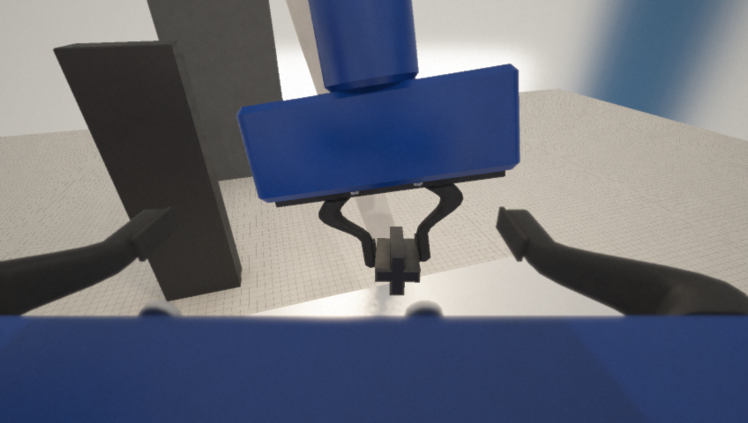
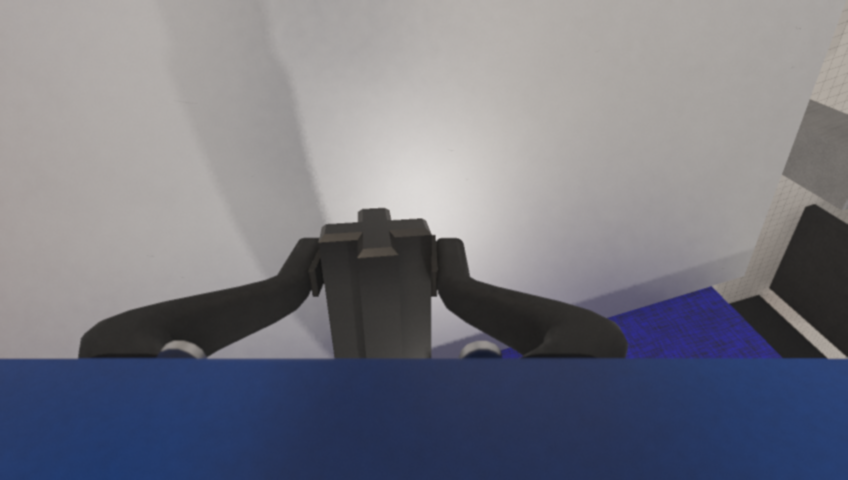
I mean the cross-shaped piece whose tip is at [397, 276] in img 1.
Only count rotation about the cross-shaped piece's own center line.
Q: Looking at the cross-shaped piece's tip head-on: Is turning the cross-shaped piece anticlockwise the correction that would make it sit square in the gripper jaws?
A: Yes
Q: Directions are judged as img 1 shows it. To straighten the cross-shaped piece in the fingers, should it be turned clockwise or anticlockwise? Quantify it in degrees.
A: 9° anticlockwise
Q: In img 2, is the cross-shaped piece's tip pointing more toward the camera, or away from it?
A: Away
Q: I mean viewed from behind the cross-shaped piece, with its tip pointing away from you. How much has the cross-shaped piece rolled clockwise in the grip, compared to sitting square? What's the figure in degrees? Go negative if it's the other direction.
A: -9
